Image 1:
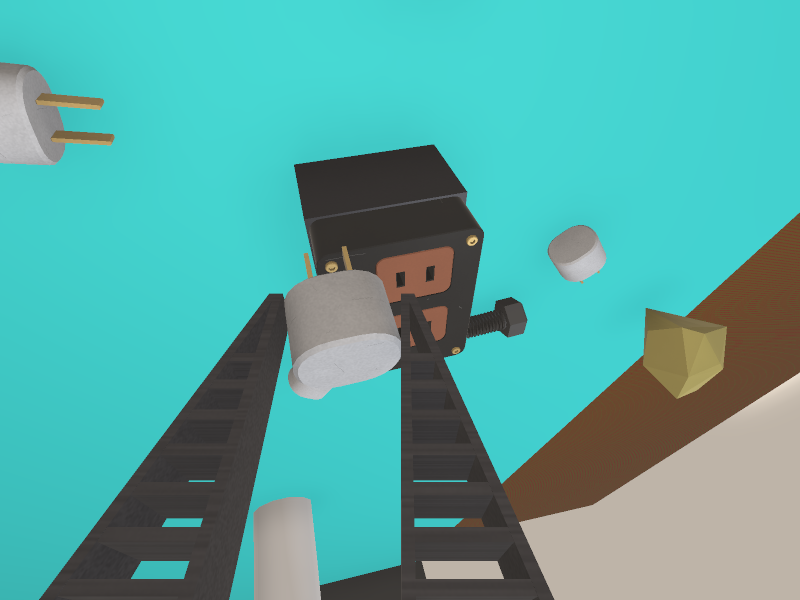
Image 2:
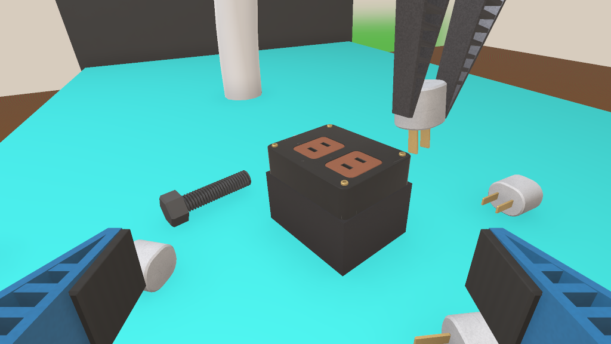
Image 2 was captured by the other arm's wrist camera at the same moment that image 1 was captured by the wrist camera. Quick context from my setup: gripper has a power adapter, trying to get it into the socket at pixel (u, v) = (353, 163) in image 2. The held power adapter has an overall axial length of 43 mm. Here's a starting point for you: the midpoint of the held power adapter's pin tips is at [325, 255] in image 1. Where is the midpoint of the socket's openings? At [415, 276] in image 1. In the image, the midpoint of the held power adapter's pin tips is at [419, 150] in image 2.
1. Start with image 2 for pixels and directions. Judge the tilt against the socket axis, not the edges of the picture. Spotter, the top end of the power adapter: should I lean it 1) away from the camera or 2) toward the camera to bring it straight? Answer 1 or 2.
2

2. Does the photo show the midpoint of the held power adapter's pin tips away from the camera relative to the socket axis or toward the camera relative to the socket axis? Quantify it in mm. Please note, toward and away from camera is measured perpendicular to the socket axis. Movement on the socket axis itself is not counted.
12.0 mm away

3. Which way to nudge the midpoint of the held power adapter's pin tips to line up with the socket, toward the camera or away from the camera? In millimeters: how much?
12.0 mm toward

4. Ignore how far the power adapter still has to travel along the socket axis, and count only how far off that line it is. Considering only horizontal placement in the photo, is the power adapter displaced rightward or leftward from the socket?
It's displaced rightward.

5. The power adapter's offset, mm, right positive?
40.9 mm

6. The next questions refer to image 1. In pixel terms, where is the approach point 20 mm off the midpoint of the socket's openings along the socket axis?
[430, 312]

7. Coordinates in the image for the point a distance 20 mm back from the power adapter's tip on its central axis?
[336, 301]

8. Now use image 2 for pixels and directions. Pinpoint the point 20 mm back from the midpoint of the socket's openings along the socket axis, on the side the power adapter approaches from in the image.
[354, 135]

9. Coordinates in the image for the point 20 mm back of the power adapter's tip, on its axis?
[419, 120]

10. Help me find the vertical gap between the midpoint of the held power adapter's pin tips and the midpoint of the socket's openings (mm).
7.0

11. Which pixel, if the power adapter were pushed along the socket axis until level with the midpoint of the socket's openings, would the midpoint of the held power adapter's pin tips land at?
[417, 159]

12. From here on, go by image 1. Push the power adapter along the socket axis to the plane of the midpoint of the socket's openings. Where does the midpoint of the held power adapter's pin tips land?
[323, 242]
